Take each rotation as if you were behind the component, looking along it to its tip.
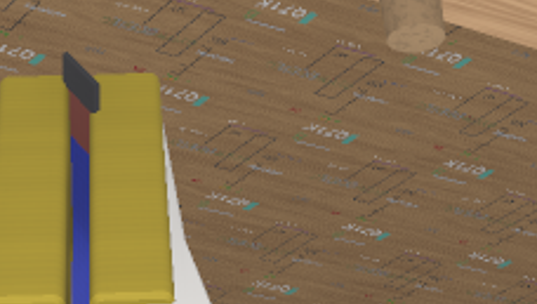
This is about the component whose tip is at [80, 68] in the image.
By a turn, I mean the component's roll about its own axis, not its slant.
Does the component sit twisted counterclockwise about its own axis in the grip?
No
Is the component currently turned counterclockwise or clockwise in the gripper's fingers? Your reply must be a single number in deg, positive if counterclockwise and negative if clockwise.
-28
